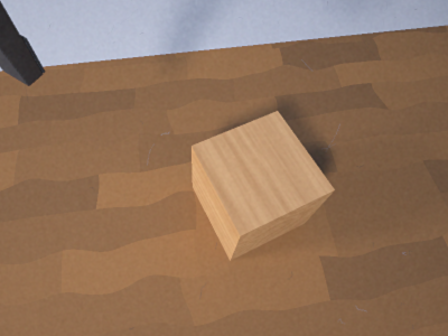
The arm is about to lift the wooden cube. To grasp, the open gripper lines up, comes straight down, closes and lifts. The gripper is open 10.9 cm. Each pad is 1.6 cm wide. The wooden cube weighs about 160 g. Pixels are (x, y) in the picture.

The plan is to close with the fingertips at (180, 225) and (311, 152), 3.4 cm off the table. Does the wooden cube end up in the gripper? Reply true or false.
true
